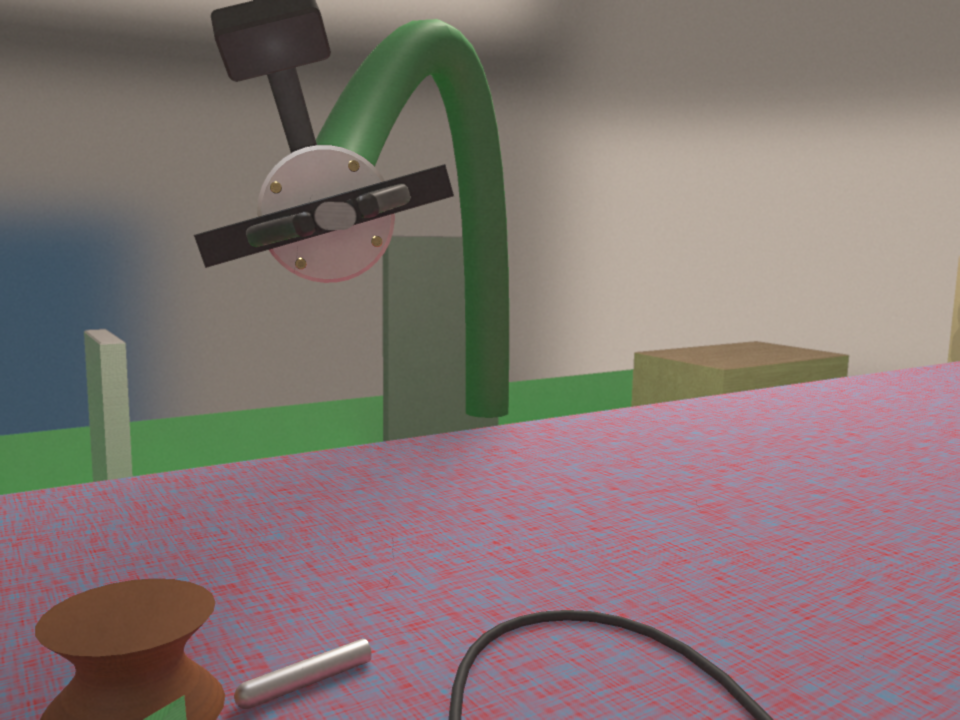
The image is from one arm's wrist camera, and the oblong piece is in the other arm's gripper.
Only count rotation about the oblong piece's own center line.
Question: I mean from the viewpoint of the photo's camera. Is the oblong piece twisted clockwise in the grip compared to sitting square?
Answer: Yes
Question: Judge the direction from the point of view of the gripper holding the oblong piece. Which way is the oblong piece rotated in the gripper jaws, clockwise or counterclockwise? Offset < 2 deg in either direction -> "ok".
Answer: Counterclockwise
